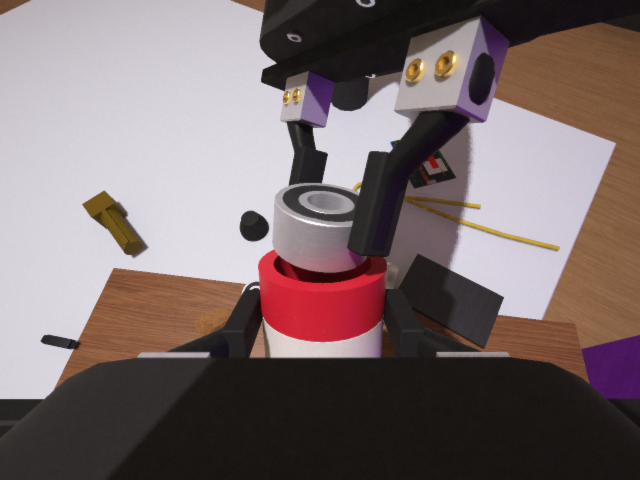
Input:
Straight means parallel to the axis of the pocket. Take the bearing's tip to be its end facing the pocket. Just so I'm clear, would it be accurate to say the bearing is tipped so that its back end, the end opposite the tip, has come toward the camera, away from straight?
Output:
Yes

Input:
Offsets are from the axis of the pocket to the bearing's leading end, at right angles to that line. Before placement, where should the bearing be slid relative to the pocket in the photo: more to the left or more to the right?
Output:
It should be slid more to the right.

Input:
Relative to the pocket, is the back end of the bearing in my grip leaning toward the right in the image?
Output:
Yes

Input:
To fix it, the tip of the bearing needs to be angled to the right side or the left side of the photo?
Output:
It needs to be angled to the right side.

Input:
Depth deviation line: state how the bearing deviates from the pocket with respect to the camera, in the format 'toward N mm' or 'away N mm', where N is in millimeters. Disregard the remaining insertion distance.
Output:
away 1.4 mm
